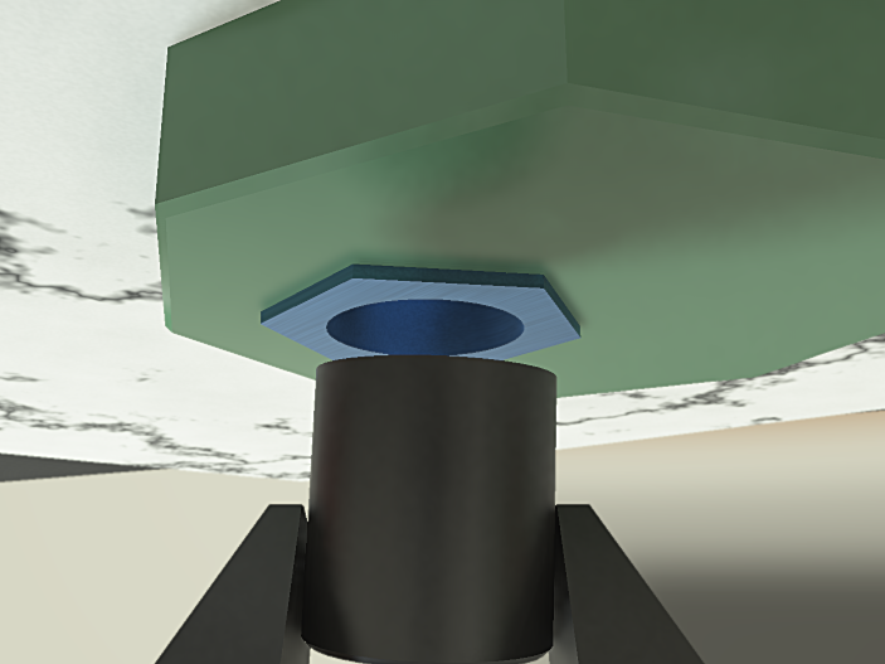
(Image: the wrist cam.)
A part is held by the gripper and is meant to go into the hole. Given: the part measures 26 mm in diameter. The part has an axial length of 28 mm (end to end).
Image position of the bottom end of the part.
[436, 375]

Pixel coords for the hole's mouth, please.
[425, 331]

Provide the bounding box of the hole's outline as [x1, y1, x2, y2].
[326, 299, 523, 356]

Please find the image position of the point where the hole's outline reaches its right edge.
[523, 331]

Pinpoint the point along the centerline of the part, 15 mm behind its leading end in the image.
[431, 515]

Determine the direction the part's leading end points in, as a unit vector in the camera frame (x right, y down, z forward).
[0.04, -0.99, 0.14]

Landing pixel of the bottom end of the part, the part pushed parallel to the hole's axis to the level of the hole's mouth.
[436, 265]

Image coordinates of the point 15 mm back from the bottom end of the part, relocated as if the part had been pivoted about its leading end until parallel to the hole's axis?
[436, 514]

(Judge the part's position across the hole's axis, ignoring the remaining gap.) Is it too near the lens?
Yes

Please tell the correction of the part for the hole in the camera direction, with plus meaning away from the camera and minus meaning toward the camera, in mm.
+25.6 mm

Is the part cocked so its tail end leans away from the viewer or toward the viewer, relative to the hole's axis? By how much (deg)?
5° away

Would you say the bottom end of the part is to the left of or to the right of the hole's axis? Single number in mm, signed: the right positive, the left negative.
1.4

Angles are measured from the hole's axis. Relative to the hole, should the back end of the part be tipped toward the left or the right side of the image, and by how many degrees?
Toward the right side, 2 degrees

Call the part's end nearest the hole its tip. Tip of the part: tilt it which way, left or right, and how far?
2° to the left

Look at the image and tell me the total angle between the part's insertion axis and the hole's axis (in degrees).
5
